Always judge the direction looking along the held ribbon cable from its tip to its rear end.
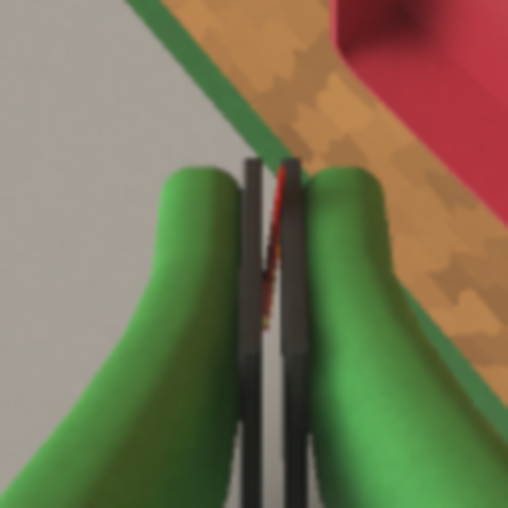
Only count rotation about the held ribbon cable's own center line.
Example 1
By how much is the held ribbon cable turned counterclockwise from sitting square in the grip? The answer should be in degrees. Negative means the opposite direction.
8.4
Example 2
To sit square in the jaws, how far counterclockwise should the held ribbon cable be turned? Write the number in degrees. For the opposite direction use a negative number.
-8.4
